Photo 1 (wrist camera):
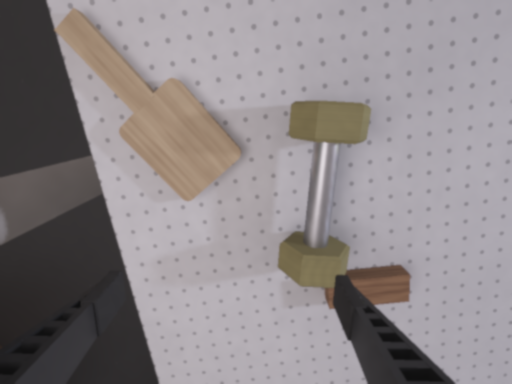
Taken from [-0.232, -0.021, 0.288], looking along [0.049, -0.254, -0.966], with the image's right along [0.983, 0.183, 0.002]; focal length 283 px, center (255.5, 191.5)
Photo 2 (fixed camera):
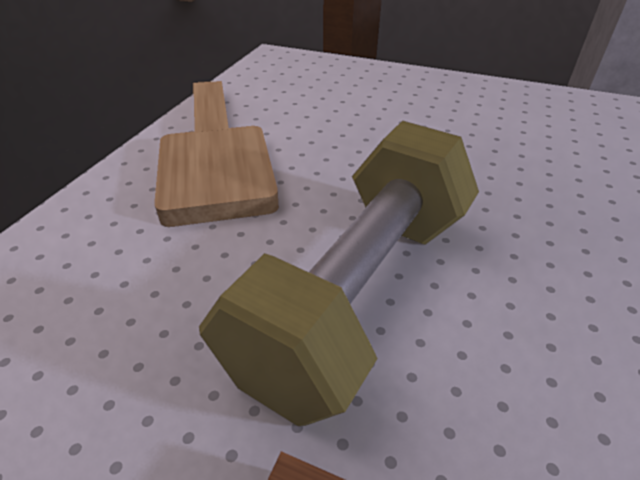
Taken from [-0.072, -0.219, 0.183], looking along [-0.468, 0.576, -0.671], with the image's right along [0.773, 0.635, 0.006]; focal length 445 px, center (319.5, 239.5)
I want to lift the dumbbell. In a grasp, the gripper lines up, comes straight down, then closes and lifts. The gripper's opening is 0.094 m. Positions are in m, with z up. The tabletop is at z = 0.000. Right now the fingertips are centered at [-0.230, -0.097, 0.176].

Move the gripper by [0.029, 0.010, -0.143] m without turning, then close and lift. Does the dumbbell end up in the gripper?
No.

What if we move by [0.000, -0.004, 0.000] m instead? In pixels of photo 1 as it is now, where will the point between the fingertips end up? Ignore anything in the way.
[228, 295]

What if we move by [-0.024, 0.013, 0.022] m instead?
[162, 282]

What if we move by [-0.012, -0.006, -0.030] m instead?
[211, 262]

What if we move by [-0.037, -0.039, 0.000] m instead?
[140, 345]

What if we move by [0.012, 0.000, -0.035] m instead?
[255, 254]

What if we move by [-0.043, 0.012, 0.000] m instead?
[136, 248]

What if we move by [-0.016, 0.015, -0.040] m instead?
[212, 219]
